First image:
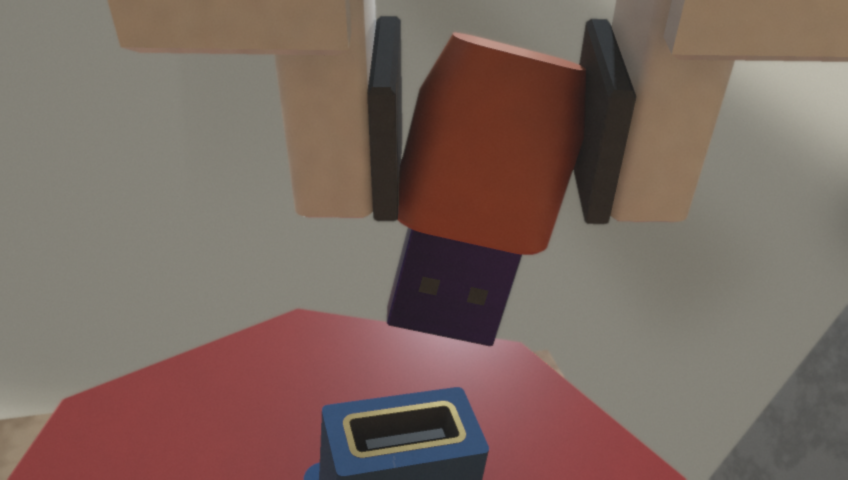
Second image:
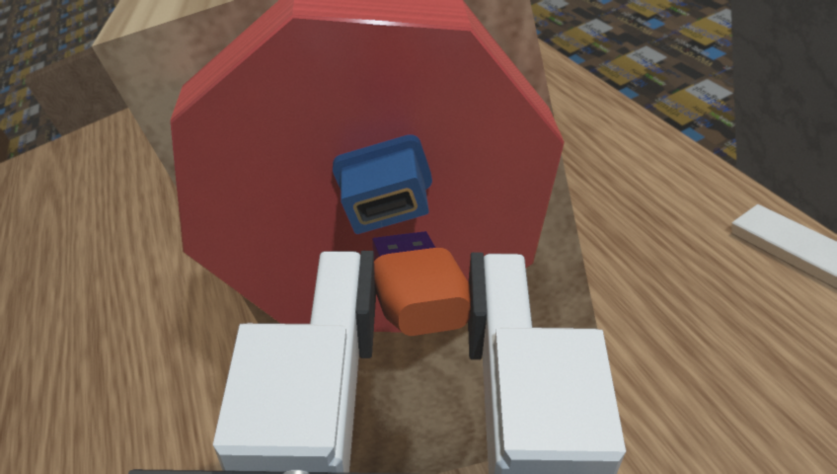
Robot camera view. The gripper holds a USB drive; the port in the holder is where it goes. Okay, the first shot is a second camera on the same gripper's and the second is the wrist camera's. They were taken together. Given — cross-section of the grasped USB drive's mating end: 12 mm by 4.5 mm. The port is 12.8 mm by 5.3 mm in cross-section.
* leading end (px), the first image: [438, 327]
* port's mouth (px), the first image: [404, 428]
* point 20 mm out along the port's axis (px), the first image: [421, 298]
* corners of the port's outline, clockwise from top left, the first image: [348, 419], [448, 405], [461, 437], [357, 453]
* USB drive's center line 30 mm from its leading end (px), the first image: [516, 62]
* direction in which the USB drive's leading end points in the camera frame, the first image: [-0.25, 0.91, 0.35]
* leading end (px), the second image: [400, 243]
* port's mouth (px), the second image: [385, 206]
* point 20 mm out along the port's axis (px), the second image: [389, 261]
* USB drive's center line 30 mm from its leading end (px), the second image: [433, 313]
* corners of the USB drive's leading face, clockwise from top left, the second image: [371, 237], [426, 230], [427, 249], [373, 256]
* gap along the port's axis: 15.3 mm
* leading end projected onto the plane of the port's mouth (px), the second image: [395, 202]
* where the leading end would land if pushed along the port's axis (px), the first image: [424, 422]

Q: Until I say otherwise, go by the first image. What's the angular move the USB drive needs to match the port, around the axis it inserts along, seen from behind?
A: 16 degrees counterclockwise

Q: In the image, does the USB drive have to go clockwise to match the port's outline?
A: No.

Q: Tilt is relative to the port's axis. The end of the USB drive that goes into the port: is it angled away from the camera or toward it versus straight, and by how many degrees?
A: Toward the camera, 13°

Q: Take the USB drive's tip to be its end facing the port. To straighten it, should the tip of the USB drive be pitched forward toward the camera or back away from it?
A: The tip should be pitched back away from the camera.

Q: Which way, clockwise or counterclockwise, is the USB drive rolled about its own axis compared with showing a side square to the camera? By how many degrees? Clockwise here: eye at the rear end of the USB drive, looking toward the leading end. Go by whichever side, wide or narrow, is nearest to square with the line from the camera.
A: counterclockwise, 11°

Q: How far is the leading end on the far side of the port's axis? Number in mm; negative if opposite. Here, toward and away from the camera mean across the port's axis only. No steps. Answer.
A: 1.3

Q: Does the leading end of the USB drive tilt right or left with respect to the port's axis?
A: left

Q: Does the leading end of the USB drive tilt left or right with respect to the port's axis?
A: left

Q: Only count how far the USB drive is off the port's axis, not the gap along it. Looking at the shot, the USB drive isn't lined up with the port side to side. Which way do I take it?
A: Left
